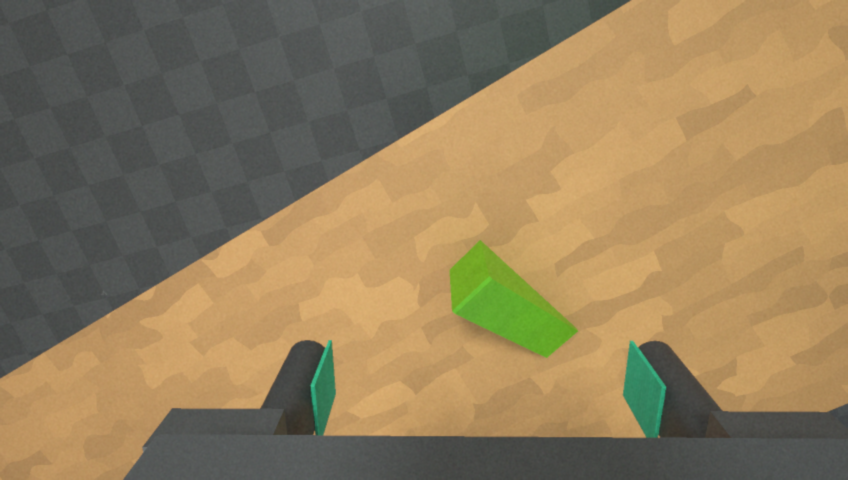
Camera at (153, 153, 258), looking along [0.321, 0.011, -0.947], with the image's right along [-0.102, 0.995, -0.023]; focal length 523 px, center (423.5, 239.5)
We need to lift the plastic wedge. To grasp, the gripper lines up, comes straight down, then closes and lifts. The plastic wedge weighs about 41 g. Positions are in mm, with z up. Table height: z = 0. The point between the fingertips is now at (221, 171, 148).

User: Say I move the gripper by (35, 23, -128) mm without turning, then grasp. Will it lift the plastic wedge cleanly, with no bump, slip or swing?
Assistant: Yes.
